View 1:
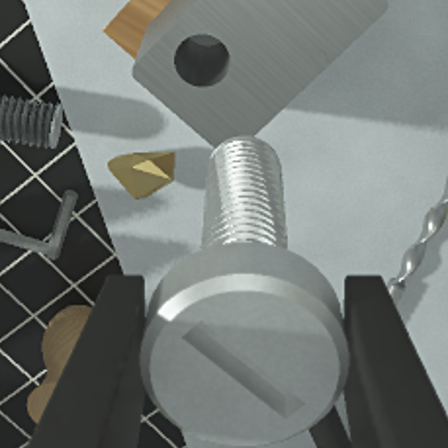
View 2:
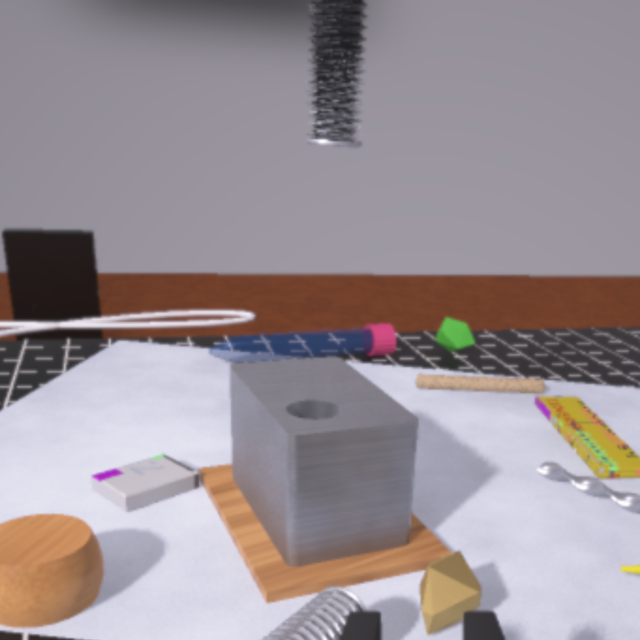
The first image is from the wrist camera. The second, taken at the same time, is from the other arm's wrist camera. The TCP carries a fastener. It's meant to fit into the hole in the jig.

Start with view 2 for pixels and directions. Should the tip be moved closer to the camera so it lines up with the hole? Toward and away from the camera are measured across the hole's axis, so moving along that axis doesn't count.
yes

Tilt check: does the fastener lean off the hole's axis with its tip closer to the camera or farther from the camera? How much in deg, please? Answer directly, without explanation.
0 degrees

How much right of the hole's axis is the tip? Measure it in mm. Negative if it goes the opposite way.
+4

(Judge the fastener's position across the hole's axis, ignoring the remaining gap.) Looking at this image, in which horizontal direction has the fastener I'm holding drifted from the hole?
To the right.

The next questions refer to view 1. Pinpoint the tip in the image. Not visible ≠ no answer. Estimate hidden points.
(244, 167)

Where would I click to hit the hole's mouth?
(202, 60)

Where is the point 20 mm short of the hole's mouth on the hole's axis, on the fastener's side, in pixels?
(198, 85)

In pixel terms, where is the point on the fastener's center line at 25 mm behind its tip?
(244, 226)

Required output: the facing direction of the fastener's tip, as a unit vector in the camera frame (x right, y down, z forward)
[0.00, -0.36, 0.93]

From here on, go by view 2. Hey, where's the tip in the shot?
(334, 145)

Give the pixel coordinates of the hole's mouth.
(313, 409)

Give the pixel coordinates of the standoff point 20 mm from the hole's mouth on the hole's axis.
(314, 344)

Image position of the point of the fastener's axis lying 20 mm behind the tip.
(336, 65)

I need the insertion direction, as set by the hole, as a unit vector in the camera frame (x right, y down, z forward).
[-0.07, 0.92, 0.39]

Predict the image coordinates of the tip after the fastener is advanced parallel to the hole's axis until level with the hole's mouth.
(327, 396)

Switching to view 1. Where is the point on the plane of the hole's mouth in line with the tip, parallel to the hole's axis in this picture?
(244, 56)
